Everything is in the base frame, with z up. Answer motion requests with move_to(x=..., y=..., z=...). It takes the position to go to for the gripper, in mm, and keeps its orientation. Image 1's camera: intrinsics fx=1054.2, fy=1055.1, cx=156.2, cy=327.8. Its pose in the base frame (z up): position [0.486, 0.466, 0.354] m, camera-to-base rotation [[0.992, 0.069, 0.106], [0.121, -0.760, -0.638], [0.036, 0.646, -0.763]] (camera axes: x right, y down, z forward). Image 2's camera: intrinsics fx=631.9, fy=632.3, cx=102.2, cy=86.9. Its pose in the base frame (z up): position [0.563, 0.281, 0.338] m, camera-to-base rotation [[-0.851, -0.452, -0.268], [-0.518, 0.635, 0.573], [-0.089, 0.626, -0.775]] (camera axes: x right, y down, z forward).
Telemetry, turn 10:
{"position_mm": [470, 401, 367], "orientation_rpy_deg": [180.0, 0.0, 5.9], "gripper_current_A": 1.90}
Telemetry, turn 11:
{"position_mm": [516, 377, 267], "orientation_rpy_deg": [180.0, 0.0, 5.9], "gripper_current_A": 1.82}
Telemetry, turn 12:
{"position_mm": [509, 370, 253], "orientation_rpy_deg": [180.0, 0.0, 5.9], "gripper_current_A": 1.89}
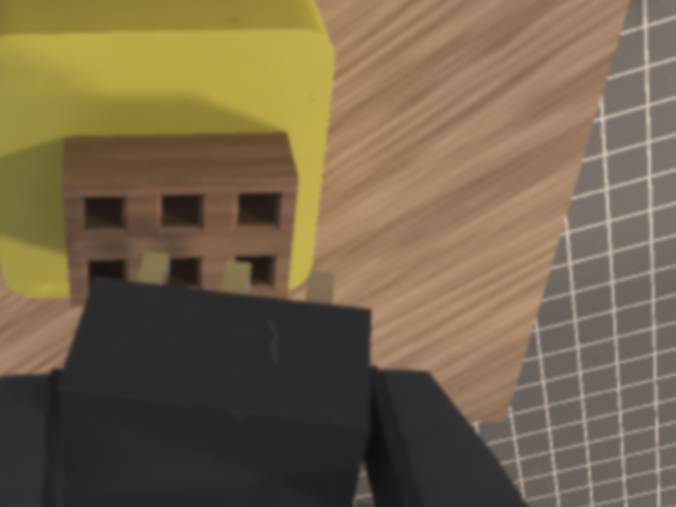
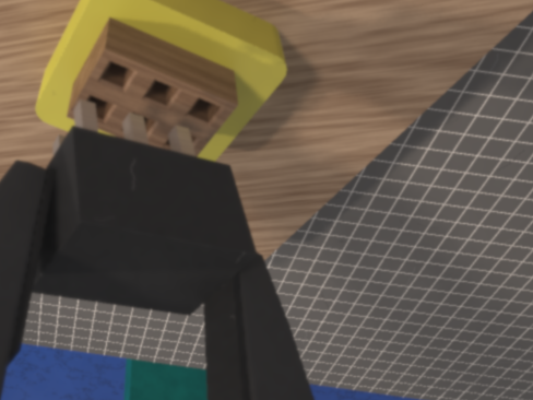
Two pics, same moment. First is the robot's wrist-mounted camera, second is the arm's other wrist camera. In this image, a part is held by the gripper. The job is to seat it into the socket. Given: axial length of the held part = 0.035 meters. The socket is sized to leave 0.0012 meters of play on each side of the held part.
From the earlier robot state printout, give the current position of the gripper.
[509, 370, 253]
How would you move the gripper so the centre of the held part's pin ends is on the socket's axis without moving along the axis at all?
move_to(x=501, y=370, z=253)
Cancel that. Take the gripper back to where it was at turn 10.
move_to(x=470, y=401, z=367)
